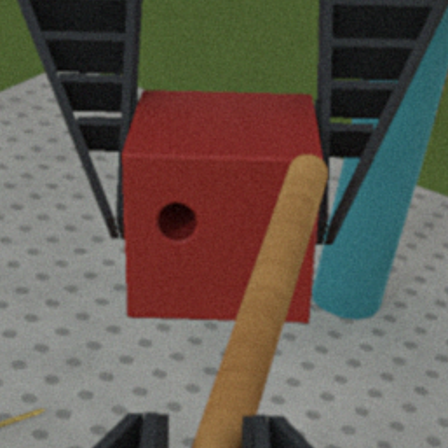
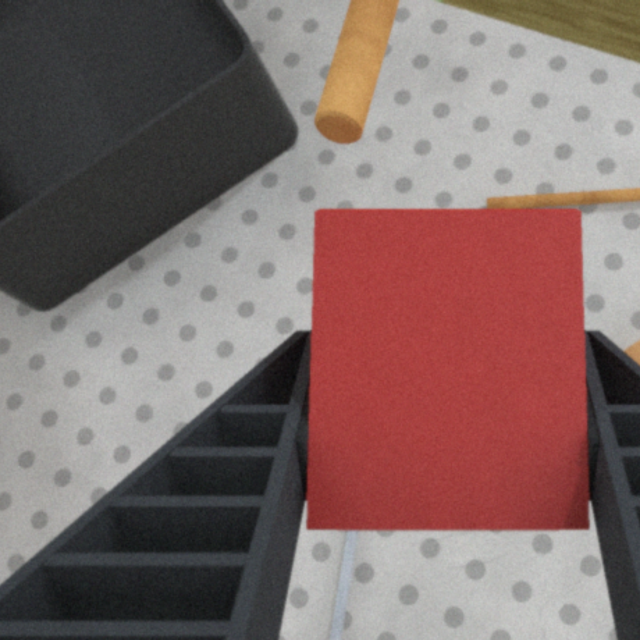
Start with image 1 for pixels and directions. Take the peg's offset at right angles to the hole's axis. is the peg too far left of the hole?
no

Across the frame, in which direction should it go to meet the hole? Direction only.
left

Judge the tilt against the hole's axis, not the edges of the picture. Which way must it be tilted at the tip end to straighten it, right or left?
left

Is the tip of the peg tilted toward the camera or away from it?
toward

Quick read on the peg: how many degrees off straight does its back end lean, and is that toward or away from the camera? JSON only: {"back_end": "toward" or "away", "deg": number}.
{"back_end": "away", "deg": 11}

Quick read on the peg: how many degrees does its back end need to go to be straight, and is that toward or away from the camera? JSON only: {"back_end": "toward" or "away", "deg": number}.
{"back_end": "toward", "deg": 11}

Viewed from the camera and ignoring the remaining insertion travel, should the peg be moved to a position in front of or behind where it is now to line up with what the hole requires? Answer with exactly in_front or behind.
behind

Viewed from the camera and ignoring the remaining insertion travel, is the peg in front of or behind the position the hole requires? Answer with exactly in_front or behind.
in_front

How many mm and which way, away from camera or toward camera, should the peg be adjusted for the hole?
11.8 mm away from the camera.
